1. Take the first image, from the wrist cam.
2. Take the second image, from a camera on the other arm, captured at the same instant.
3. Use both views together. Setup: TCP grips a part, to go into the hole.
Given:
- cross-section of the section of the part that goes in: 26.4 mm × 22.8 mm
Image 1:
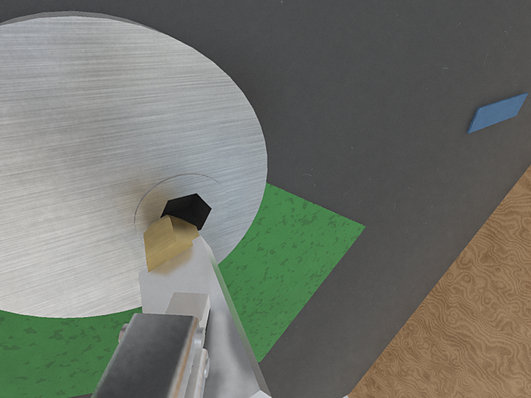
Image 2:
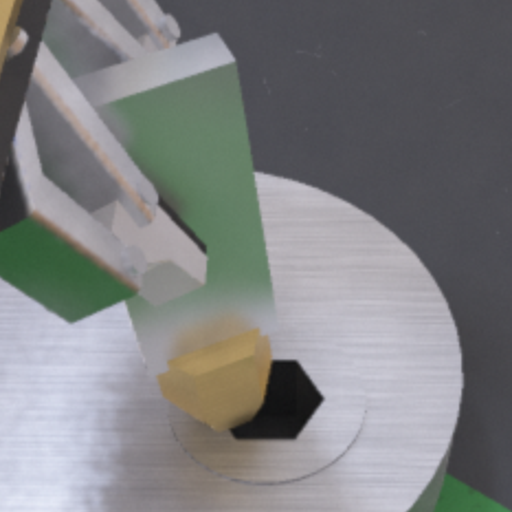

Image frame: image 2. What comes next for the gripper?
Swing the part's back end 5° right, pivoting on its tip. Twist it 23° clockwise, as seen from its back end. Move the part 9.9 mm right and 1.9 mm to the far side. Then slide it straight in.
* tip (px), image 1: [167, 227]
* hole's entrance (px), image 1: [185, 216]
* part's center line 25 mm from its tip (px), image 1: [176, 262]
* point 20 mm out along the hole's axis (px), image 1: [198, 241]
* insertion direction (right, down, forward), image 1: [-0.49, -0.52, 0.70]
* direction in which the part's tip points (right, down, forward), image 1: [-0.41, -0.52, 0.75]
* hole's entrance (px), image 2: [266, 398]
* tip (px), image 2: [225, 405]
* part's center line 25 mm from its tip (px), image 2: [207, 333]
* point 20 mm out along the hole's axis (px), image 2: [264, 343]
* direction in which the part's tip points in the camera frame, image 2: [0.11, 0.59, 0.80]
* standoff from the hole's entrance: 1.0 mm
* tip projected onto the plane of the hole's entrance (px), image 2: [225, 407]
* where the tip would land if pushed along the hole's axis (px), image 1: [167, 226]
